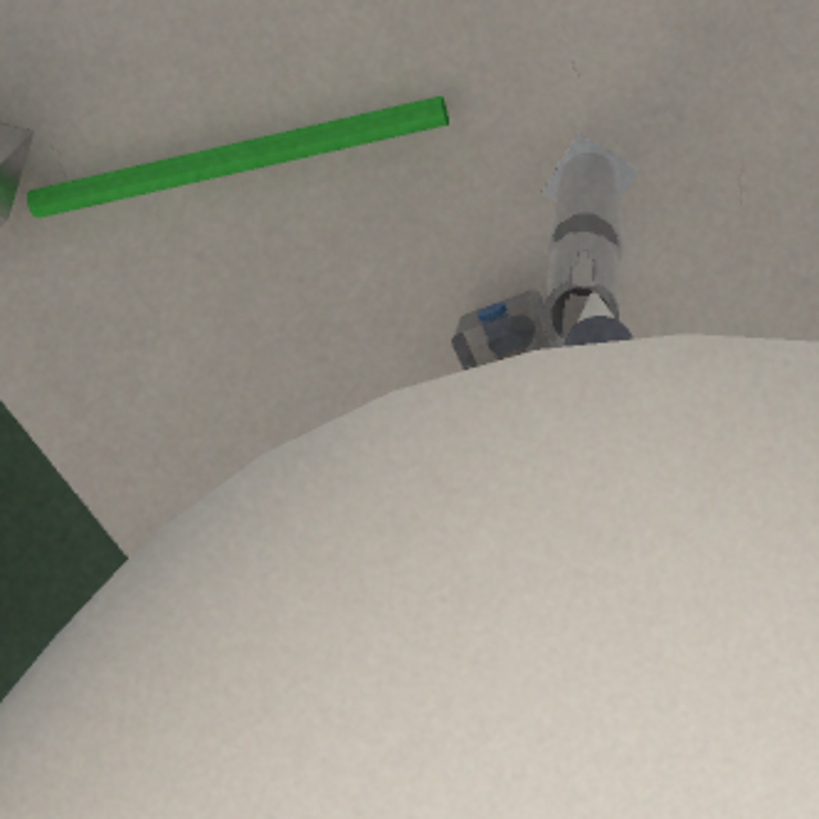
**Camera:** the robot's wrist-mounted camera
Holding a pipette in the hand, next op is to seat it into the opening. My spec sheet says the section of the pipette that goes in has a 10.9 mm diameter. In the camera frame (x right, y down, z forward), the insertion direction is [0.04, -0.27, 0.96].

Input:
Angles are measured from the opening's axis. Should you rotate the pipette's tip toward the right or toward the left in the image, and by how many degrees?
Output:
Toward the right, 2°
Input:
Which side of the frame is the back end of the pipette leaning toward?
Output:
Right
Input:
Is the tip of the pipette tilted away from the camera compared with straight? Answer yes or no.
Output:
yes
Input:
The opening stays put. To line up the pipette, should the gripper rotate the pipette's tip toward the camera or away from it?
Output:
Rotate the tip 4° toward the camera.
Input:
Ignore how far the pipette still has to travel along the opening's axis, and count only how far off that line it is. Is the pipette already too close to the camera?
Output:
Yes
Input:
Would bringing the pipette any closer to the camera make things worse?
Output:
Yes
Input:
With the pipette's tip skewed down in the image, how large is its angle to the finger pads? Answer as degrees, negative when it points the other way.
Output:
-1
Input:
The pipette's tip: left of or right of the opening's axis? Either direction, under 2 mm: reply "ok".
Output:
Right
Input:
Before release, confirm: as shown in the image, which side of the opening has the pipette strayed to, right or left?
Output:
Right
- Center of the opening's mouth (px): (580,316)
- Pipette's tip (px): (594,297)
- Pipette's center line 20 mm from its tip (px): (596,320)
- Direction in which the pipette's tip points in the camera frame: [0.01, -0.21, 0.98]
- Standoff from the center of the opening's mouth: 0 mm
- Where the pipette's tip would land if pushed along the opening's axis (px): (594,297)
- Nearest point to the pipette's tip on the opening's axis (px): (580,316)
